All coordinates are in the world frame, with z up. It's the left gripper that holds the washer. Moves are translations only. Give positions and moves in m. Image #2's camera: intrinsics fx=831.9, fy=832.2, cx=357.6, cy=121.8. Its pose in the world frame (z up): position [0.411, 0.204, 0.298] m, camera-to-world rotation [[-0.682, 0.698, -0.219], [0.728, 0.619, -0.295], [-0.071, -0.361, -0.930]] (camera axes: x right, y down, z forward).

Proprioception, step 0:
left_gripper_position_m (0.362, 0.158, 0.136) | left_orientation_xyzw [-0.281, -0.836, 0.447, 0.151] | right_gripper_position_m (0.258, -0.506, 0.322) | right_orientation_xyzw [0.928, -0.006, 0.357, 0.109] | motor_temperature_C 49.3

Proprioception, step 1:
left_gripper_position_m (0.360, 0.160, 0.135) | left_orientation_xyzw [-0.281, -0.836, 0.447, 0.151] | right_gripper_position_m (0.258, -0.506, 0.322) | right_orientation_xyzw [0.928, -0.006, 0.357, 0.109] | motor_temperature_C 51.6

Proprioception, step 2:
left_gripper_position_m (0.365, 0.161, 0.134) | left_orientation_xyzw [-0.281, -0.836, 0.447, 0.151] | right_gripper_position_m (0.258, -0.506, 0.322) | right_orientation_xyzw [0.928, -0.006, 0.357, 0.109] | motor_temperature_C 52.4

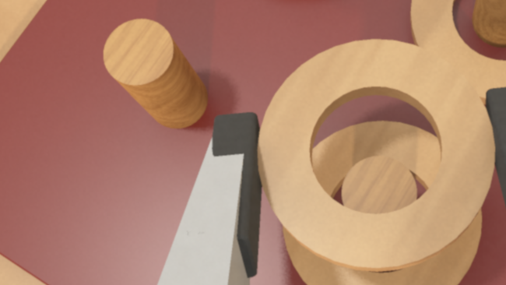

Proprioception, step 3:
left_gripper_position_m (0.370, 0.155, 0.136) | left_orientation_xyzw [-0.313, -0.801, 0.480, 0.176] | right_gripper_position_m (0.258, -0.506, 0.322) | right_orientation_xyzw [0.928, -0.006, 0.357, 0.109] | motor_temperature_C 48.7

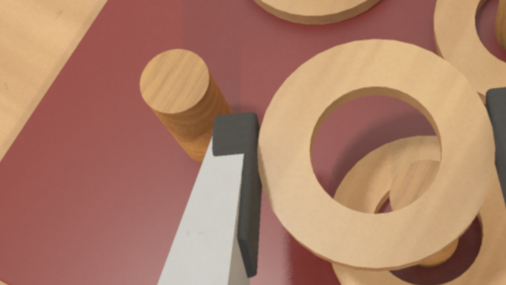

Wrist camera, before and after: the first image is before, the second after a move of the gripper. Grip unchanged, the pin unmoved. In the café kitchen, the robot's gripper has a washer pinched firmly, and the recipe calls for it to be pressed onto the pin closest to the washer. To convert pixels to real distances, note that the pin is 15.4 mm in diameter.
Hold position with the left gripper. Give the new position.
(0.370, 0.155, 0.136)
